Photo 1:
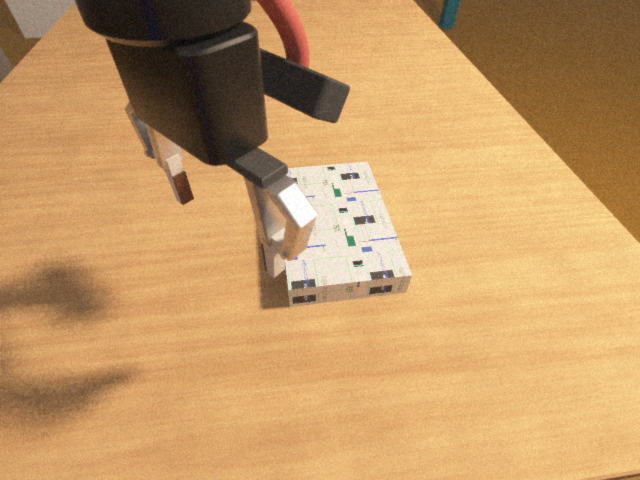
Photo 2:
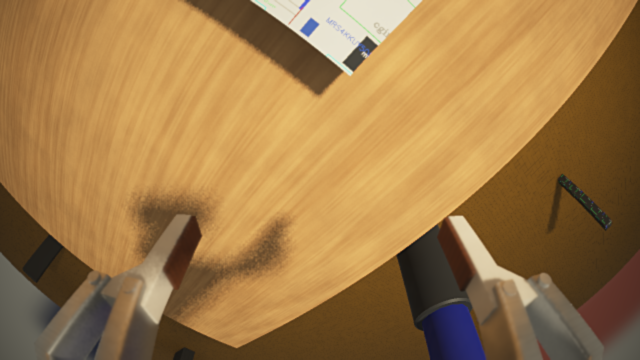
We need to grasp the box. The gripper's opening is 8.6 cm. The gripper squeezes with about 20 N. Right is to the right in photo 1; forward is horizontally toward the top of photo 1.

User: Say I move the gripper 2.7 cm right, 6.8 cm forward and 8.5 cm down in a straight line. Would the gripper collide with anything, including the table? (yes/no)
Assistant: no
